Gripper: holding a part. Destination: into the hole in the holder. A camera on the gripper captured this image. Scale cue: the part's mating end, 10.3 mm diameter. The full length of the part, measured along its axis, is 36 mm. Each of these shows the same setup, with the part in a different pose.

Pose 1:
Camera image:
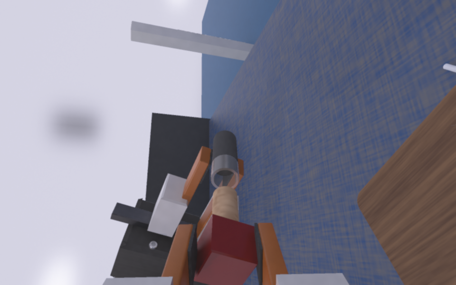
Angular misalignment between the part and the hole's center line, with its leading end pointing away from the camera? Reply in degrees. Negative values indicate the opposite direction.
0

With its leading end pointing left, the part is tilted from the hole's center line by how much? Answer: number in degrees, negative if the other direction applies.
0
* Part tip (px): (225, 195)
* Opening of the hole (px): (225, 179)
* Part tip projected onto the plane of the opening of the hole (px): (225, 179)

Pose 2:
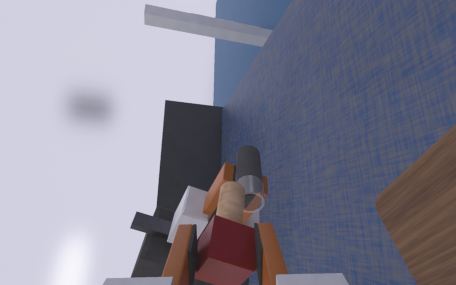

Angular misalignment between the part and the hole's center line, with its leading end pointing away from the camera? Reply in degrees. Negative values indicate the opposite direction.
-4

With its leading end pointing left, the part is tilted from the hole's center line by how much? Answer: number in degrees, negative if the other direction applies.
-4
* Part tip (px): (232, 190)
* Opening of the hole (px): (250, 202)
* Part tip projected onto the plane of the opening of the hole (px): (232, 186)

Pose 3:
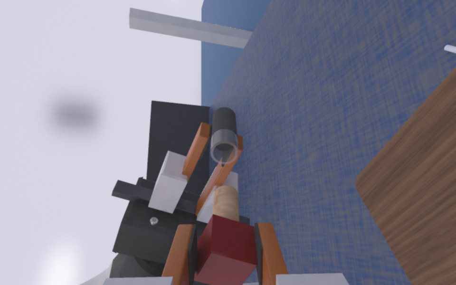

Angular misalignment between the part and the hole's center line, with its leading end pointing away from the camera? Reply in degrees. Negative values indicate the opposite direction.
1

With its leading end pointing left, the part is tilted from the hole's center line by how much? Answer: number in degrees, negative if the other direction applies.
-1
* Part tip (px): (226, 194)
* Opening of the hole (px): (224, 152)
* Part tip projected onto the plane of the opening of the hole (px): (225, 167)

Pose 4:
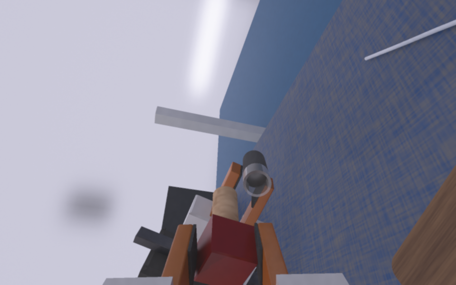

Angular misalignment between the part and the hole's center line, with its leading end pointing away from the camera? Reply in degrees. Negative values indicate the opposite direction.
-17

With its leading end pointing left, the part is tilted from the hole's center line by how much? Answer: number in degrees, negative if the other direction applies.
3
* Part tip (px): (225, 195)
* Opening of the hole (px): (257, 183)
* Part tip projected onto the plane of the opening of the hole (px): (226, 185)

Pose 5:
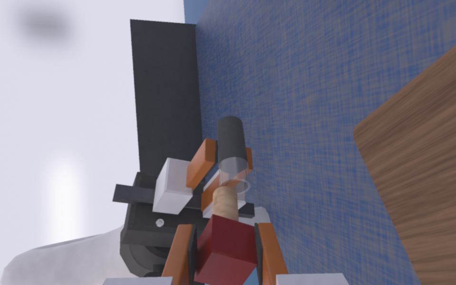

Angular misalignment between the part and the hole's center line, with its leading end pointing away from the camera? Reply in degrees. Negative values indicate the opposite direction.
20

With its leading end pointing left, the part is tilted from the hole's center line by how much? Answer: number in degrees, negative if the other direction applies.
-2
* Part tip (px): (225, 195)
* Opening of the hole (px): (235, 187)
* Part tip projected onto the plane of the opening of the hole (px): (224, 191)

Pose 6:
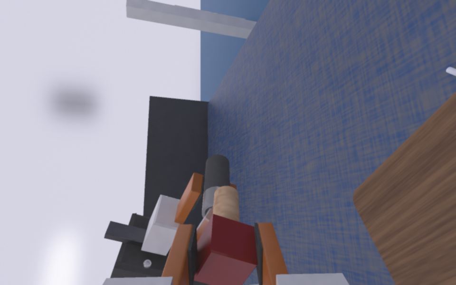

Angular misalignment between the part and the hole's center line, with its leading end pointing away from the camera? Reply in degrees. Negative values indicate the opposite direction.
4

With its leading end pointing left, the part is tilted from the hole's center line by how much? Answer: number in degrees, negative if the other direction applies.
-1
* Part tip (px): (226, 195)
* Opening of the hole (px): (216, 213)
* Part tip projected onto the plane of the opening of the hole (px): (226, 193)

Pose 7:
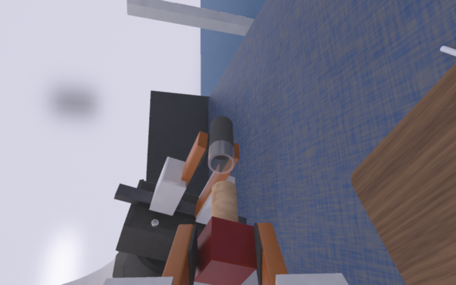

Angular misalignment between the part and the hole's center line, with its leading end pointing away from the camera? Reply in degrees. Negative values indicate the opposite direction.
-4

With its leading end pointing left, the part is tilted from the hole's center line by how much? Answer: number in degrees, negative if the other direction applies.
0
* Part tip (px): (224, 189)
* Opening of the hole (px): (221, 163)
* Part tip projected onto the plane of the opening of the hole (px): (224, 157)
